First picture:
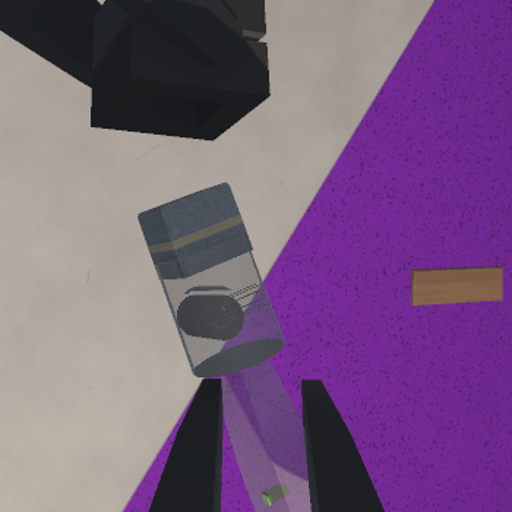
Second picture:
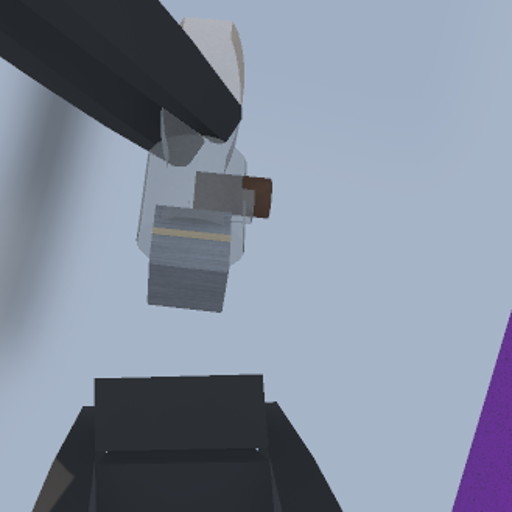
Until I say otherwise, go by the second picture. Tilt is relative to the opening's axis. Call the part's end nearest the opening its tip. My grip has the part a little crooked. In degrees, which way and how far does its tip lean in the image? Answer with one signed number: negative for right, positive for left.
7°
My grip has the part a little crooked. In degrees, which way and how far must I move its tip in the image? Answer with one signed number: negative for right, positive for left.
-7°
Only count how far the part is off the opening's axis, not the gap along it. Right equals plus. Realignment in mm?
-2.2 mm
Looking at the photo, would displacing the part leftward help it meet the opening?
Yes
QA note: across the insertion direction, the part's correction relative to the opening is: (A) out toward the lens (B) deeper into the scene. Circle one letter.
A
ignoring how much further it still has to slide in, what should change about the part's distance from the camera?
make it closer
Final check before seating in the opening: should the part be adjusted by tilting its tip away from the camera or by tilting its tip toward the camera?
It should be adjusted by tilting its tip 24° away from the camera.
